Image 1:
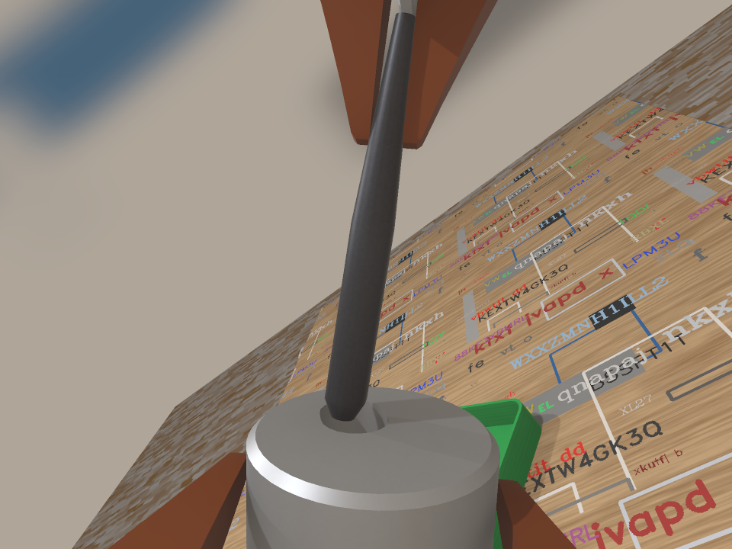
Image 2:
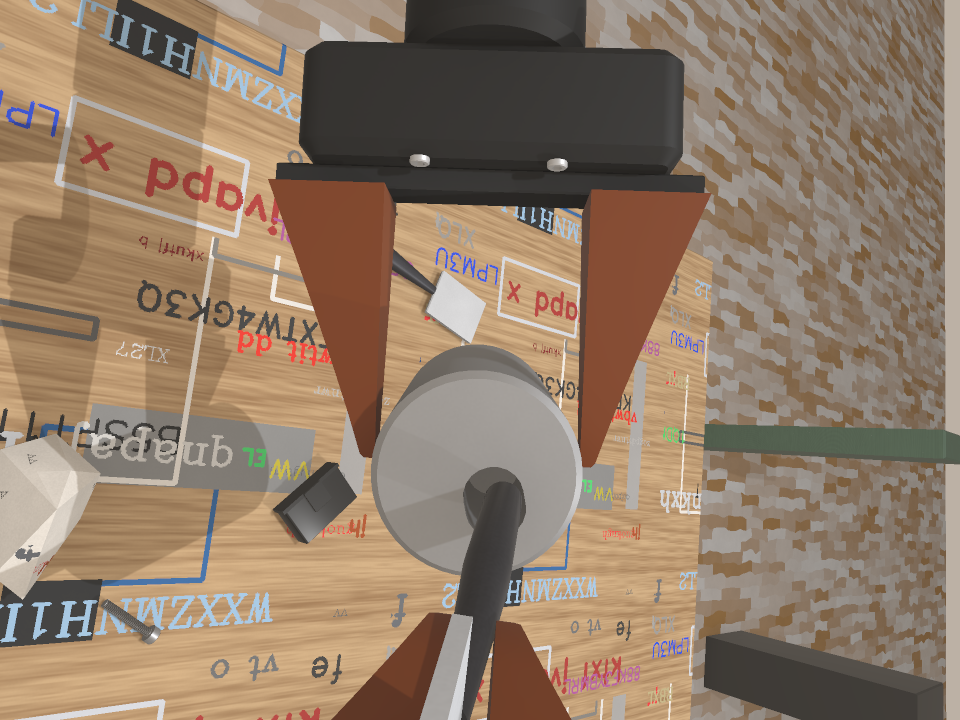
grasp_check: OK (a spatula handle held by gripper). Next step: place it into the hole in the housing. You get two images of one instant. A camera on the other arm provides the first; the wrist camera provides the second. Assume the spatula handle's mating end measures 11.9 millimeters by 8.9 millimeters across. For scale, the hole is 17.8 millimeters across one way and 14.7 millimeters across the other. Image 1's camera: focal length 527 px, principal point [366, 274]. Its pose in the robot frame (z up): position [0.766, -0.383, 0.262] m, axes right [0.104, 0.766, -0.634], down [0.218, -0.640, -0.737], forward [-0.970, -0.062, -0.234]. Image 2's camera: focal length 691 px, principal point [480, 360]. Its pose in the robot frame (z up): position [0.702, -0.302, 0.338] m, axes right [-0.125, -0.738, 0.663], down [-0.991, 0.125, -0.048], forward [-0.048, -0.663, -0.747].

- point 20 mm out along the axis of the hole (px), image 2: [497, 532]
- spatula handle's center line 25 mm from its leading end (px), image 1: [360, 303]
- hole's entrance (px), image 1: [353, 415]
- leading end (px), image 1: [343, 414]
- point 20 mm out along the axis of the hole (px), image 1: [356, 327]
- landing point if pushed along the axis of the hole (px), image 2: [503, 499]
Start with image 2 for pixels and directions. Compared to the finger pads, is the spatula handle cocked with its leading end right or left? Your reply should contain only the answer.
right
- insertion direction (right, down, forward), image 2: [-0.01, -0.11, 0.99]
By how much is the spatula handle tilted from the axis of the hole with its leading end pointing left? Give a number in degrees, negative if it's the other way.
-7
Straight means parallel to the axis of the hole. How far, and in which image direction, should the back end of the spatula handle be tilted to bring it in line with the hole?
7° to the right
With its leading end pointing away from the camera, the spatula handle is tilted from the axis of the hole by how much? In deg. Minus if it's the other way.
-1
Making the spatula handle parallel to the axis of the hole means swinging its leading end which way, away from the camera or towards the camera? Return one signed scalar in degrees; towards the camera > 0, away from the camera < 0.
-1
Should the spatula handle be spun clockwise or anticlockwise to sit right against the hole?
anticlockwise
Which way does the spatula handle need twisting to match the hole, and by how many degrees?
Counterclockwise, 16°
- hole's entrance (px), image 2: [494, 502]
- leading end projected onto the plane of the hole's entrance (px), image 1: [343, 416]
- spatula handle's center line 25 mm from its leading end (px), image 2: [494, 540]
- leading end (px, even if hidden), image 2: [503, 500]
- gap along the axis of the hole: 0.0 cm
